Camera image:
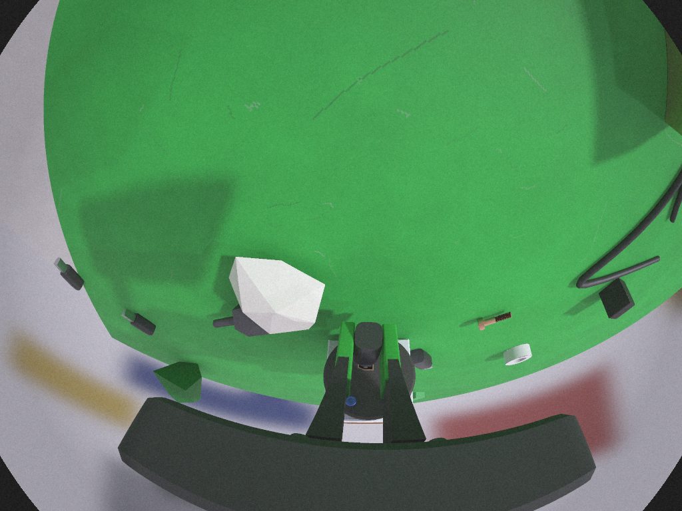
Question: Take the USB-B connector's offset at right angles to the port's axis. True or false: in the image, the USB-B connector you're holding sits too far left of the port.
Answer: True
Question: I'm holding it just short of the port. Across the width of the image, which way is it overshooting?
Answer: To the left.
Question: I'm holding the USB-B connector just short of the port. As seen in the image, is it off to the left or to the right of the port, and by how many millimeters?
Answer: To the left, 1 mm
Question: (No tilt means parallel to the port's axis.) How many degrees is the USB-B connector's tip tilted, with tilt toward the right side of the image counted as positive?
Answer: -2.0°
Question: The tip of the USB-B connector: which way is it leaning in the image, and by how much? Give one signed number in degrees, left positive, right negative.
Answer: 2.0°
